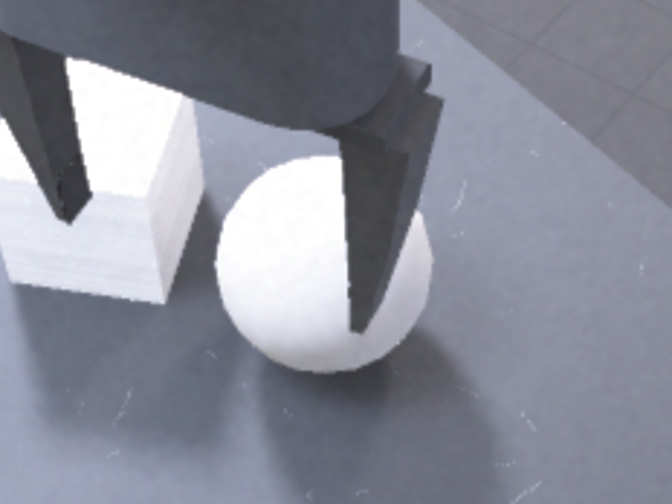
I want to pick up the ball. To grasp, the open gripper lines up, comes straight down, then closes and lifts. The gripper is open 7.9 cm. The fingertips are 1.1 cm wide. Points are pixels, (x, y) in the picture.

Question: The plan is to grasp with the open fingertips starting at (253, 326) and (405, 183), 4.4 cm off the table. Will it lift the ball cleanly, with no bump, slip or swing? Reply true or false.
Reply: true
